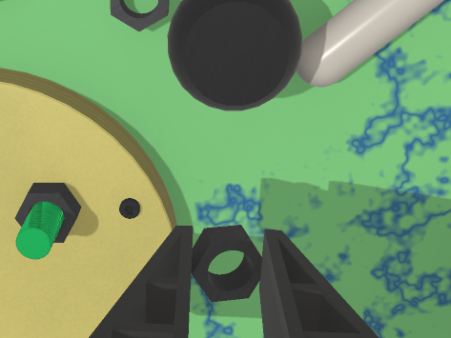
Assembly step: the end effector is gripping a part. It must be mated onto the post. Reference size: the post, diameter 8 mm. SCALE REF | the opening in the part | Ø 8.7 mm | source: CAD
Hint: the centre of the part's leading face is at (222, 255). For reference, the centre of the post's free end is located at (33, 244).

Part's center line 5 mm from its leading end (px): (228, 266)
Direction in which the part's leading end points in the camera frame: [-0.17, -0.39, 0.90]
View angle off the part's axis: 30°
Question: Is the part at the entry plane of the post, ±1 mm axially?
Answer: No
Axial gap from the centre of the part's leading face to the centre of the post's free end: 12.1 mm
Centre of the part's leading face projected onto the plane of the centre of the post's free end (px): (221, 228)
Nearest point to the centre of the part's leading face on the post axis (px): (19, 271)
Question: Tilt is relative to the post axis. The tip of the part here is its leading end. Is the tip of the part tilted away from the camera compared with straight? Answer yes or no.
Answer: yes
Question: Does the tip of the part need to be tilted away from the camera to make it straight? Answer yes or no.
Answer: no
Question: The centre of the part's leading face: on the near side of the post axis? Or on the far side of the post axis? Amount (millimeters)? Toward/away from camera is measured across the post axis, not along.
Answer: 13.9 mm to the near side
